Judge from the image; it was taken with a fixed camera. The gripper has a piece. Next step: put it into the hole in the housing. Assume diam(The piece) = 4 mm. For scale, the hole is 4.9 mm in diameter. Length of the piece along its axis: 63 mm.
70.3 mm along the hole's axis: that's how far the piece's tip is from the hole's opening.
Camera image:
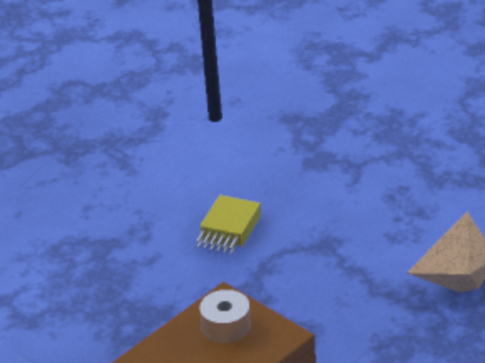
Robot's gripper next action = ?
Swing the piece's back end 3 degrees towards the camera, pivoting on its tip. Shift the piece 2 mm left and 1 mm towards the camera. Then slide it straight in.
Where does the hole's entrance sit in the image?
(224, 306)
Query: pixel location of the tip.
(215, 119)
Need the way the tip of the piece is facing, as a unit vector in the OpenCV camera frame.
[0.01, 0.82, 0.57]
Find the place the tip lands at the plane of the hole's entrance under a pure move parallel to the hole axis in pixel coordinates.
(230, 302)
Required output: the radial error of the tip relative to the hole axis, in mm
2 mm
